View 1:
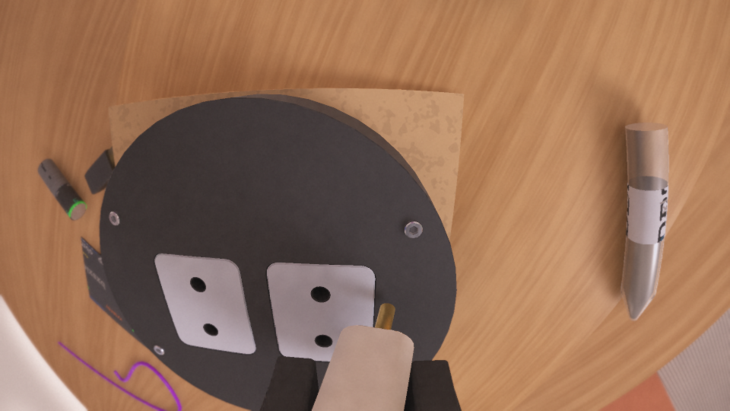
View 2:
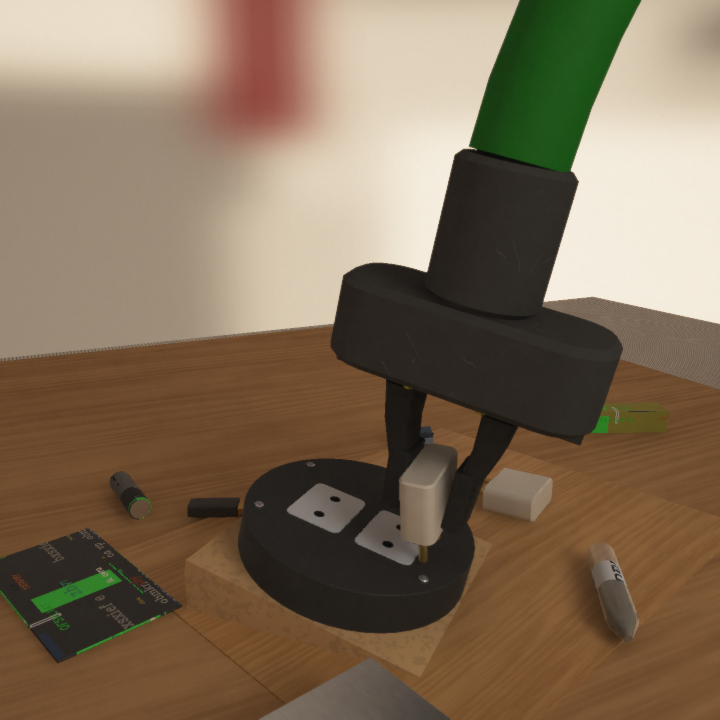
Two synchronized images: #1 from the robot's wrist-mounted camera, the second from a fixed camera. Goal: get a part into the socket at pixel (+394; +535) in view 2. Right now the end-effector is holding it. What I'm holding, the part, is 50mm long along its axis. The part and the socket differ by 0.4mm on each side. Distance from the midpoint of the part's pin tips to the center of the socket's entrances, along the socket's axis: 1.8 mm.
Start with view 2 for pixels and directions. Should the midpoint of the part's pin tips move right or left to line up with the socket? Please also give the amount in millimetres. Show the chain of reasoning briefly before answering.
Tip at x=429, y=549, socket at x=394, y=535
Gap along the axis ≈ 1.8 mm
Pushed straight in, it lands at x=428, y=552
Its miss has a component of 37.3 px right
Scale that way ≈ 1.97 px/mm
Offset = 37.3 / 1.97 = 18.9 mm
=> 18.9 mm left
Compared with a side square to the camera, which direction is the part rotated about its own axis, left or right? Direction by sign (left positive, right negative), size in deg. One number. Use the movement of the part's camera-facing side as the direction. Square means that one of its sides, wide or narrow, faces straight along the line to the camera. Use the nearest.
20
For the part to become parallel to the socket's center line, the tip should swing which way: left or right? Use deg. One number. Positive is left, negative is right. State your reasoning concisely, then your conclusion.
Tip at x=429, y=549
50 mm back along its center line: x=429, y=463
If it were straight, that would be at x=453, y=463
The difference has a component of 23.7 px left
At about 2.1 px/mm, that's 23.7 / 2.1 = 11.3 mm
Its tail end leans asin(11.3 / 50) = 13° that way, so its tip points right
=> 13
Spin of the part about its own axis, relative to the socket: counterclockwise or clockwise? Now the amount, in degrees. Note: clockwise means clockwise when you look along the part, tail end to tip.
0°
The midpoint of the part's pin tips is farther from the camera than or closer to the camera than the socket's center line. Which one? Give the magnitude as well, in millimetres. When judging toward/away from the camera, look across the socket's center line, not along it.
5.8 mm closer
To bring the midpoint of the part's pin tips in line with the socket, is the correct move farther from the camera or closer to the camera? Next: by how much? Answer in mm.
5.8 mm farther
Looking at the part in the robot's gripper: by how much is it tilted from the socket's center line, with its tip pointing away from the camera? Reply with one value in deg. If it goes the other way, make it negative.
5
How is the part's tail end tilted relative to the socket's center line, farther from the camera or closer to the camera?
closer
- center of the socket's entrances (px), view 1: x=322, y=319
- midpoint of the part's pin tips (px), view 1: x=386, y=328
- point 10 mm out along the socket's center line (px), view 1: x=318, y=341
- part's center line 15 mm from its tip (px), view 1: x=376, y=368
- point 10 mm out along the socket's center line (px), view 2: x=399, y=519
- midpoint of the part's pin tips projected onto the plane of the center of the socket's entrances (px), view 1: x=386, y=324
